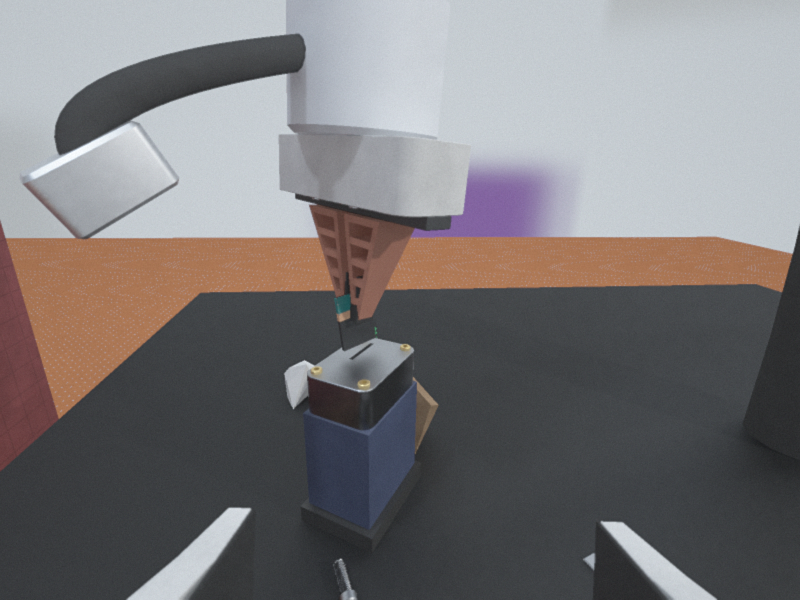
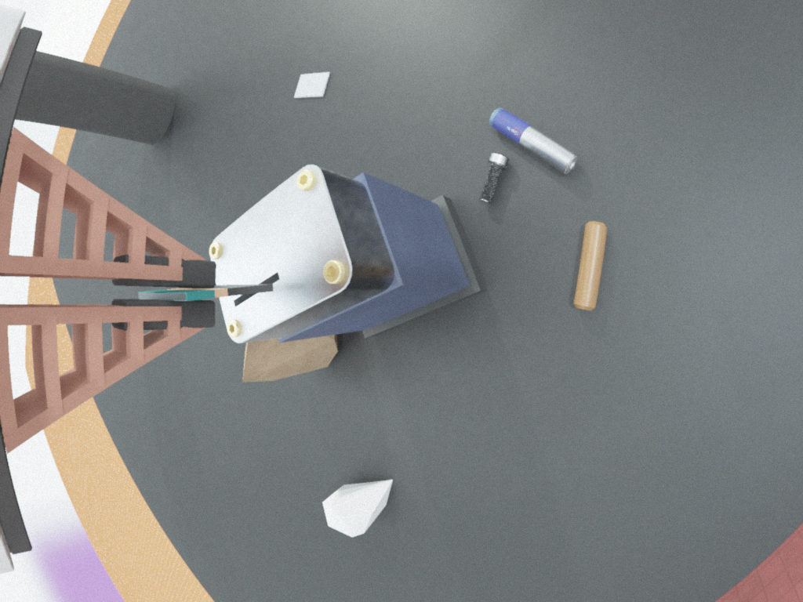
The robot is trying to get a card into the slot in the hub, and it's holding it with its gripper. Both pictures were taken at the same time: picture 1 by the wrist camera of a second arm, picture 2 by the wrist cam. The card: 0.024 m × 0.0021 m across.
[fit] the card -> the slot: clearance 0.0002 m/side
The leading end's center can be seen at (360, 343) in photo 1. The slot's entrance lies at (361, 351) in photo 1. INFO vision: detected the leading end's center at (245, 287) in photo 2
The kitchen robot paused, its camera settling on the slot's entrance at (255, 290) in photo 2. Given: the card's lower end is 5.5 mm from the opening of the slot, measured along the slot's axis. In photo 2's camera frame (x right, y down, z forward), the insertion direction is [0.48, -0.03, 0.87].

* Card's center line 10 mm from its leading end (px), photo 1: (358, 328)
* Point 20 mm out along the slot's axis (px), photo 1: (361, 319)
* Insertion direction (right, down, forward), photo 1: [-0.02, 0.95, 0.33]
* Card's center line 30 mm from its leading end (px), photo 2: (166, 295)
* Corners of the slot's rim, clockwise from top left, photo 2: (233, 300), (277, 271), (279, 279), (235, 307)
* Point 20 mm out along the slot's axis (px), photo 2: (204, 291)
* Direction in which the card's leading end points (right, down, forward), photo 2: [0.40, -0.09, 0.91]
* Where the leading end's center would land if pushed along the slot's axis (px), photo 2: (258, 287)
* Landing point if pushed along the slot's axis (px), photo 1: (360, 352)
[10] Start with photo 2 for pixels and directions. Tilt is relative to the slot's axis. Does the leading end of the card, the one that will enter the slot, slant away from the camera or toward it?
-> away
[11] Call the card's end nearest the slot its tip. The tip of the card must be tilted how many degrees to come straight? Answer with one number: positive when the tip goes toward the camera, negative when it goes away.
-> +5°
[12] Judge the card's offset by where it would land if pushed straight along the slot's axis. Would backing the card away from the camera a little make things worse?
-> No
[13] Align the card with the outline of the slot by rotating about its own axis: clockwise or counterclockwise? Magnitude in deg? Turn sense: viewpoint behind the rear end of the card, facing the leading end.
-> Counterclockwise, 22°
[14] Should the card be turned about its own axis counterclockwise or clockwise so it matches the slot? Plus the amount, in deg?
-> Counterclockwise, 22°
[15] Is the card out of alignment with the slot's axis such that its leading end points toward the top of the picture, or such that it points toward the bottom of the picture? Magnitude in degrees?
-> Up, 4°
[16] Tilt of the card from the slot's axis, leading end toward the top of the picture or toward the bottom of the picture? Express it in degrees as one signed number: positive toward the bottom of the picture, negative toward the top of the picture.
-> -4
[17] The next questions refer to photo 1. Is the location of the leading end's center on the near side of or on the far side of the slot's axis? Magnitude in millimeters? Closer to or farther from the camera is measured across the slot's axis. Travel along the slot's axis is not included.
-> Near side, 2 mm
